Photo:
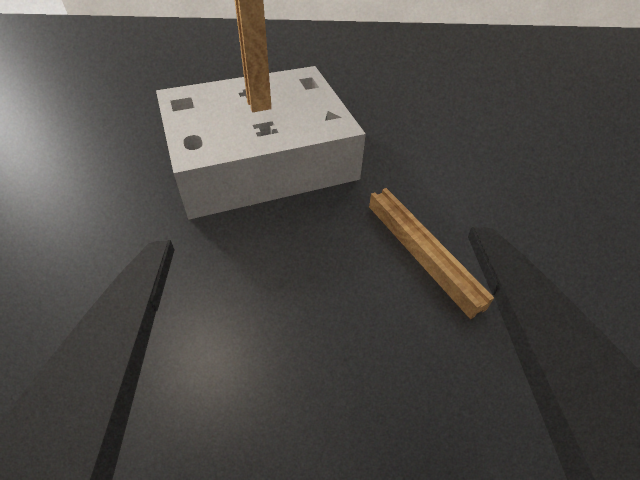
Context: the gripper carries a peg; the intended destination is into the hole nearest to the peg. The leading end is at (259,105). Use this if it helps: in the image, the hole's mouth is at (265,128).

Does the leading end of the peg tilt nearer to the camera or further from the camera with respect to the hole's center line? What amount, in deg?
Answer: 0 degrees
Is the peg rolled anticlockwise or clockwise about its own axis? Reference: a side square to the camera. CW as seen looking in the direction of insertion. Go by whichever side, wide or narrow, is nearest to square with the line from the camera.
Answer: Anticlockwise
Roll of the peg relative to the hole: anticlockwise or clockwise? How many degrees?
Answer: 0 degrees
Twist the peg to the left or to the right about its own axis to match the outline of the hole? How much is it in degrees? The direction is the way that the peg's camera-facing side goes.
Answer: 0 degrees
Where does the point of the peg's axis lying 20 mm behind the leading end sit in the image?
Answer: (255,66)
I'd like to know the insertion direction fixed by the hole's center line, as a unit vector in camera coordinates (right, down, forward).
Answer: [-0.03, 0.66, 0.75]
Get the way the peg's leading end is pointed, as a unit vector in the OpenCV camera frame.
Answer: [-0.03, 0.66, 0.75]
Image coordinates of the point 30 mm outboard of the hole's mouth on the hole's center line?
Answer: (260,74)
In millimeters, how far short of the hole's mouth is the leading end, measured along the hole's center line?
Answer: 14.1 mm
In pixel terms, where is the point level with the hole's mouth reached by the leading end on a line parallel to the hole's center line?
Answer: (261,130)
